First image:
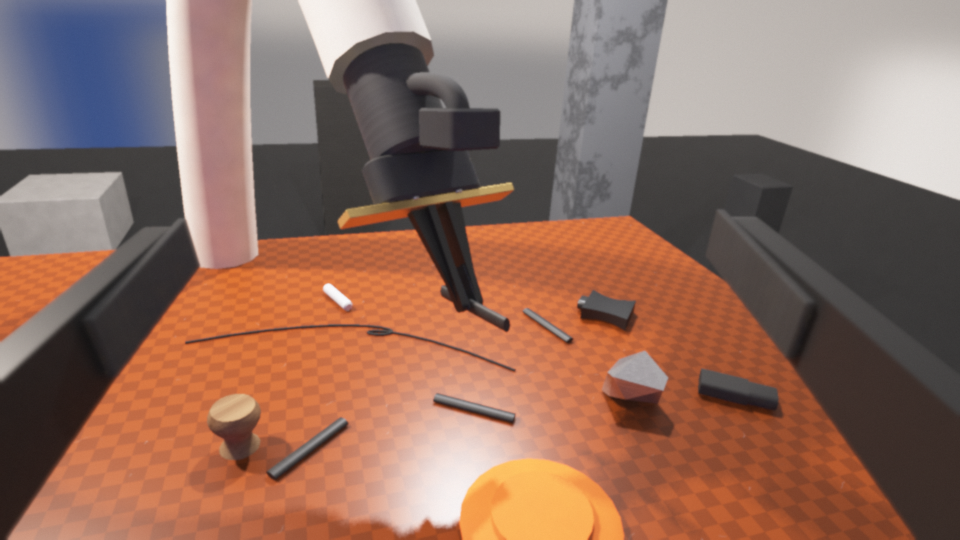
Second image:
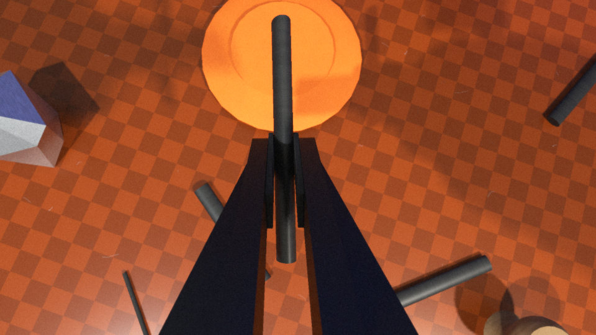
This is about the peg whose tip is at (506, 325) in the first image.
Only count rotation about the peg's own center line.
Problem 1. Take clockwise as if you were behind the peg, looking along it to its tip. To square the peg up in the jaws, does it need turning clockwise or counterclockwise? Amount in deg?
8.0° counterclockwise

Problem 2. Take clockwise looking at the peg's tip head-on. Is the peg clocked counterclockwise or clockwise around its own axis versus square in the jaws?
Counterclockwise

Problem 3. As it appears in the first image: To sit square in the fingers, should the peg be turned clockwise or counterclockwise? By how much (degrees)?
8.0° clockwise
